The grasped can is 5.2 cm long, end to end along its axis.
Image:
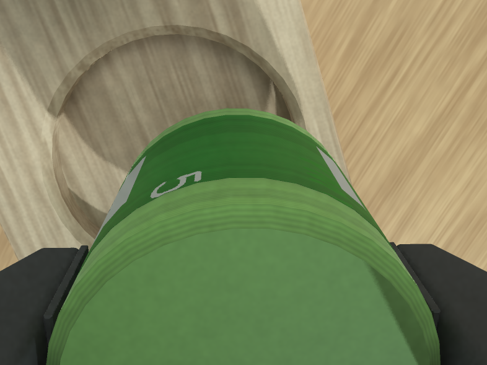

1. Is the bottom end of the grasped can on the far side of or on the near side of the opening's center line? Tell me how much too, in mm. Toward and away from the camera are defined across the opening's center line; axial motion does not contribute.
far side, 10 mm
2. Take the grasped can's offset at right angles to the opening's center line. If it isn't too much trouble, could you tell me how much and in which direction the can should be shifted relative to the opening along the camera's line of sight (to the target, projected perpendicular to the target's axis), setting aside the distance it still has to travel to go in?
10 mm toward the camera
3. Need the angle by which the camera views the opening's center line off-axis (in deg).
18°
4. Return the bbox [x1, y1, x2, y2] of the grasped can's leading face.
[130, 116, 337, 306]
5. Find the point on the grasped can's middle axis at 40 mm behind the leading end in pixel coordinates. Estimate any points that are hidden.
(242,336)
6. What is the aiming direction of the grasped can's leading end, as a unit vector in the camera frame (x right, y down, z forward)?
[-0.04, -0.28, 0.96]
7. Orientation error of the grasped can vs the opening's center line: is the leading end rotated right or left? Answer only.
right
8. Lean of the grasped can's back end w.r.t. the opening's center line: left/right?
left
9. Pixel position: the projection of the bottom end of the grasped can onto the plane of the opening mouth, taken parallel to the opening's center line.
(232,202)
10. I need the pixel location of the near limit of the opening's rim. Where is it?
(174,35)
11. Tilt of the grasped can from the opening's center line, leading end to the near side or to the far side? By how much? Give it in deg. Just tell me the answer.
near side, 1°
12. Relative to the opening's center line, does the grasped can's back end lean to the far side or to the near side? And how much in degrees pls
far side, 1°
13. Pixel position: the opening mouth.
(176,161)
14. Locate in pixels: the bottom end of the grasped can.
(234,216)
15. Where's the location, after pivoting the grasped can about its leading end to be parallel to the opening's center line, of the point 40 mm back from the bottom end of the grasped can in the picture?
(250,332)
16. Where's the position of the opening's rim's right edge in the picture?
(299,160)
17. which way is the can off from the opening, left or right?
right
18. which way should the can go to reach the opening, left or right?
left
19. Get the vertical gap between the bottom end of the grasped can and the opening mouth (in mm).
8 mm
